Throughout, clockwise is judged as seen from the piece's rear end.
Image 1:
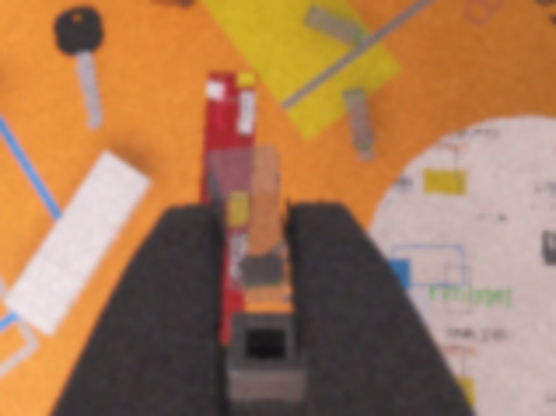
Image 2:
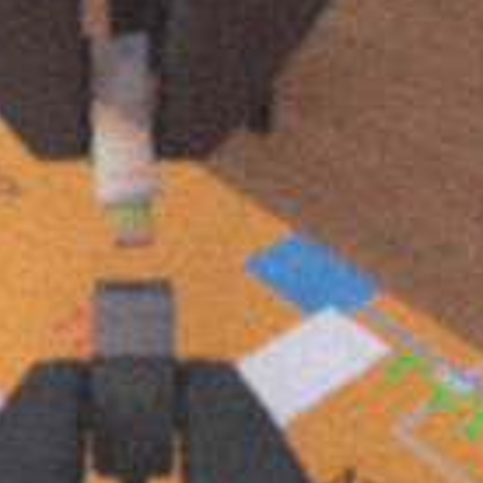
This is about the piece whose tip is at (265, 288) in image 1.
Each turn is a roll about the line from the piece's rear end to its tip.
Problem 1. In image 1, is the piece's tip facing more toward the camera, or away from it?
Away
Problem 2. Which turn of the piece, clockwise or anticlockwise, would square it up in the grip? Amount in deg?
2.4° clockwise
